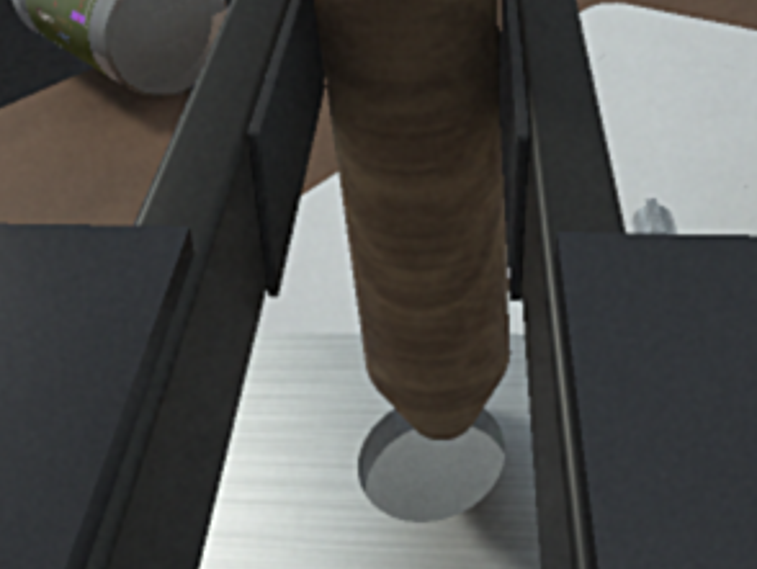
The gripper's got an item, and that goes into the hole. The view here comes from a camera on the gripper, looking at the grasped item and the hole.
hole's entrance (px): (430, 454)
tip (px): (442, 409)
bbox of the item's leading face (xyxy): [407, 379, 477, 440]
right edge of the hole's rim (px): (503, 435)
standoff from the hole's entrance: 3.1 mm
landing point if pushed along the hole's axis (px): (445, 422)
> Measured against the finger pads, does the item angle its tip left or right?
right
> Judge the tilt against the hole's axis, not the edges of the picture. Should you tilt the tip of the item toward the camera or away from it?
toward
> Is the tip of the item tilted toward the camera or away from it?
away
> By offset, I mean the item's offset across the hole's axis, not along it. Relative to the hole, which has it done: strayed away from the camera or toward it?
away
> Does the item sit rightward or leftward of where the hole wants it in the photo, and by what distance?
Rightward, 3.5 mm
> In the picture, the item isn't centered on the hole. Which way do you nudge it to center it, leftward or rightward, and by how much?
Leftward, 3.5 mm
